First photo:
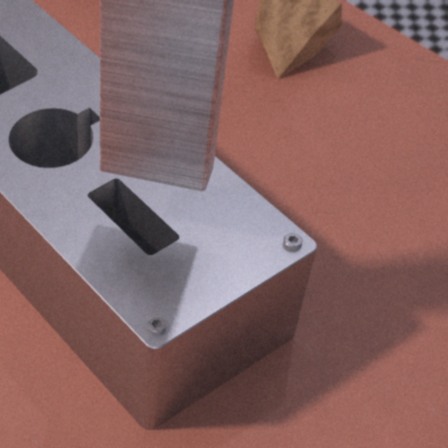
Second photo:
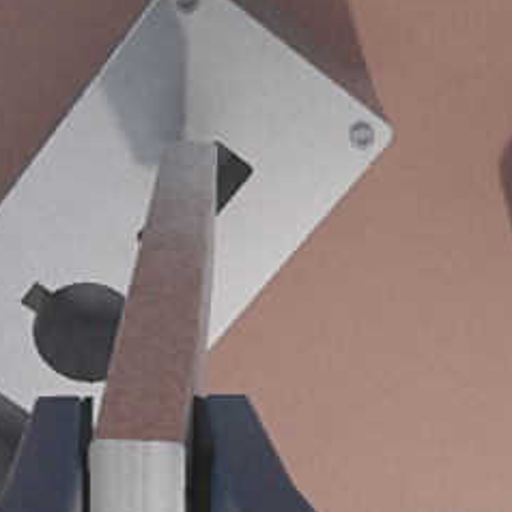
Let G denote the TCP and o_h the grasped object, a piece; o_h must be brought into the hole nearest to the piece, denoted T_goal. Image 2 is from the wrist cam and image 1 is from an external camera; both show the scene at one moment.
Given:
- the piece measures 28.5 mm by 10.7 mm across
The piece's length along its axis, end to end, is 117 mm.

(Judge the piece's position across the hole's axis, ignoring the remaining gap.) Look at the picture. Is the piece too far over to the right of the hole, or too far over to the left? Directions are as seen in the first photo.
right
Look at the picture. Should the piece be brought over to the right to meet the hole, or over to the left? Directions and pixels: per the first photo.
left
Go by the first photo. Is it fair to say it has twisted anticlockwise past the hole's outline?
Yes
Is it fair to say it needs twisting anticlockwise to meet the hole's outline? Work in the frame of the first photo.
No
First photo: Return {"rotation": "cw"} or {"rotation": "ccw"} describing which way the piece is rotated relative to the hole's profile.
{"rotation": "ccw"}
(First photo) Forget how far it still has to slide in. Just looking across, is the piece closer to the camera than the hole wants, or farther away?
closer
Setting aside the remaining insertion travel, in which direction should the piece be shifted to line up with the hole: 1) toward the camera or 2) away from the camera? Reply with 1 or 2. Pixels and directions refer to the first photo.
2
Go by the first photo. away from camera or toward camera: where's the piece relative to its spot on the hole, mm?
toward camera, 1 mm
